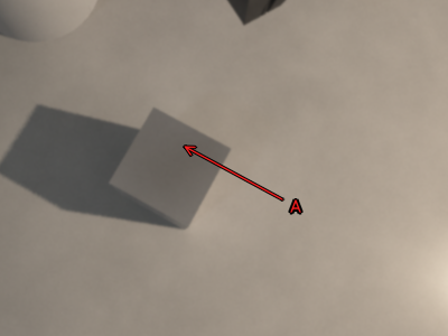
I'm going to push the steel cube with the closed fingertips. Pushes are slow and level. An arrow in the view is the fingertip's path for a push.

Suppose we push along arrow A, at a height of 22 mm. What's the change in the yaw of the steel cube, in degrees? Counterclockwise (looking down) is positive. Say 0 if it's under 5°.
49
